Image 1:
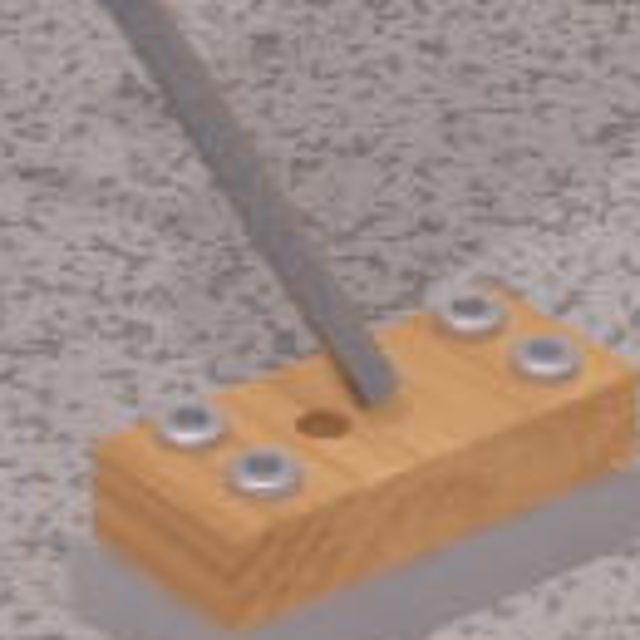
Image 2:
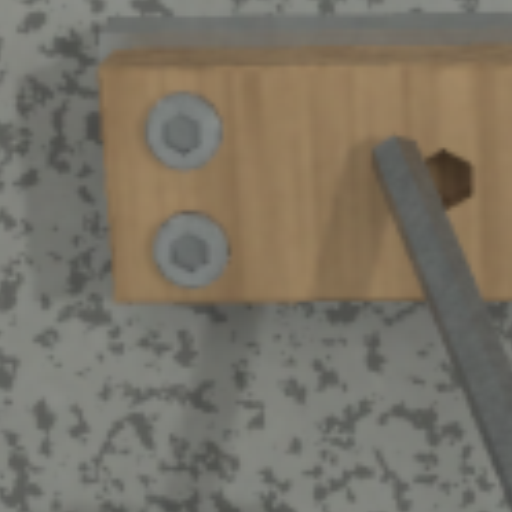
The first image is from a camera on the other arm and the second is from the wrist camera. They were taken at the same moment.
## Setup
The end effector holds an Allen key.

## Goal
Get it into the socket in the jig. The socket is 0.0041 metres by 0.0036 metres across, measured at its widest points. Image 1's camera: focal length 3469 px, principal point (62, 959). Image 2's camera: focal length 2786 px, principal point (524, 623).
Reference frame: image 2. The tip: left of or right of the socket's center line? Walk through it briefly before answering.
Tip at (393, 152), socket at (444, 180)
Gap along the axis ≈ 2.1 mm
Pushed straight in, it lands at (395, 145)
Its miss has a component of 48.0 px left
Scale that way ≈ 15.55 px/mm
Offset = 48.0 / 15.55 = 3.1 mm
Answer: Left

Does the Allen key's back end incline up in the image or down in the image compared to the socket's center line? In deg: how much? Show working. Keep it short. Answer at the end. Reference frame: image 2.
Tip at (393, 152)
20 mm back along its center line: (482, 368)
If it were straight, that would be at (366, 228)
The difference has a component of 154.7 px down in the image
At about 16.79 px/mm, that's 154.7 / 16.79 = 9.2 mm
Its back end leans asin(9.2 / 20) = 27° that way, so its tip points up in the image
Answer: Down, 27°

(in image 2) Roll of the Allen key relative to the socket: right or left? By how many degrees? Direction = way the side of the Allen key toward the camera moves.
0°

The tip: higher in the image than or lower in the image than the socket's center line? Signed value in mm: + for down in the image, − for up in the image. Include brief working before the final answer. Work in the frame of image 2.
Tip at (393, 152), socket at (444, 180)
Gap along the axis ≈ 2.1 mm
Pushed straight in, it lands at (395, 145)
Its miss has a component of 34.5 px up in the image
Scale that way ≈ 15.41 px/mm
Offset = 34.5 / 15.41 = 2.2 mm
Answer: -2.2

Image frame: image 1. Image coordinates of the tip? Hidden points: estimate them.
(381, 396)

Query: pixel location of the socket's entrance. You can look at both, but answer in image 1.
(323, 425)

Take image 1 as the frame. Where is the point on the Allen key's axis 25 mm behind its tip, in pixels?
(180, 77)

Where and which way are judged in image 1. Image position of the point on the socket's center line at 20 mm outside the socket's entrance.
(330, 148)

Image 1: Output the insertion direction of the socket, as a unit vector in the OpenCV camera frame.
[0.03, 0.78, 0.63]

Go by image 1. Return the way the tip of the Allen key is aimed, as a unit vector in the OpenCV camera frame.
[0.55, 0.76, 0.36]

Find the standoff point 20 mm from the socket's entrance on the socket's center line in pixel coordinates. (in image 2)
(423, 258)

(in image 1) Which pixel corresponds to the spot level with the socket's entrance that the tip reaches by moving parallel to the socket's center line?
(380, 424)

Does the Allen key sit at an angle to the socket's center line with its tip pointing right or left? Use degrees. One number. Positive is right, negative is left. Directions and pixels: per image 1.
33

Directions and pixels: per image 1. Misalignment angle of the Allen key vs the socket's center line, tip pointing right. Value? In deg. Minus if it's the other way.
33
